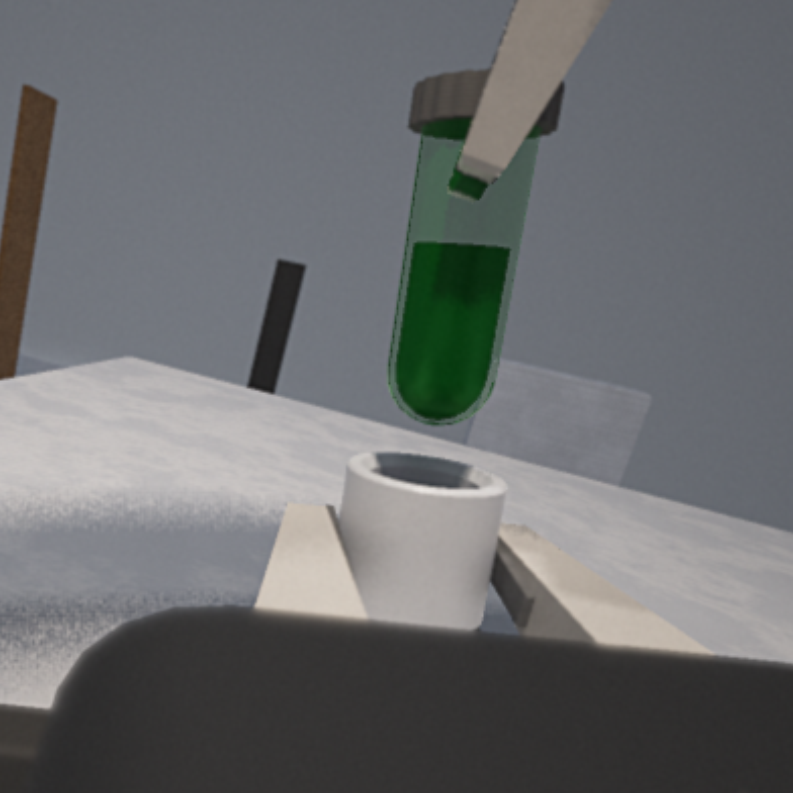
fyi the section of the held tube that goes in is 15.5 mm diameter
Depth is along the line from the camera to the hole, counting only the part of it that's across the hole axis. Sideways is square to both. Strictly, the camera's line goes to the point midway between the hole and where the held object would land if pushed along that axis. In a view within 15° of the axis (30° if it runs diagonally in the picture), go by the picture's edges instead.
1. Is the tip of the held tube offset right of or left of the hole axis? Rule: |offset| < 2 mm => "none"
none
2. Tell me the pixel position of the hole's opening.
(425, 470)
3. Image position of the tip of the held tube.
(432, 423)
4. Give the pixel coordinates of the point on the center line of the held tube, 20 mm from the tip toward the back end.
(454, 289)
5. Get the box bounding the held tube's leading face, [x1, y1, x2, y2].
[421, 421, 442, 426]
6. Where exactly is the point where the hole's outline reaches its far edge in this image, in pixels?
(427, 459)
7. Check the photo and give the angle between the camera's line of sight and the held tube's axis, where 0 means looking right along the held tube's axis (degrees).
80
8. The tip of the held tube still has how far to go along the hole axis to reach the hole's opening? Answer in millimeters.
7.4 mm
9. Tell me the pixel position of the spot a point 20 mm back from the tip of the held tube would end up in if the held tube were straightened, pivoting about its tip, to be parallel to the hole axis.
(454, 289)
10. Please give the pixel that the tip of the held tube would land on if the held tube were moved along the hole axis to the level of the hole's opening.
(424, 470)
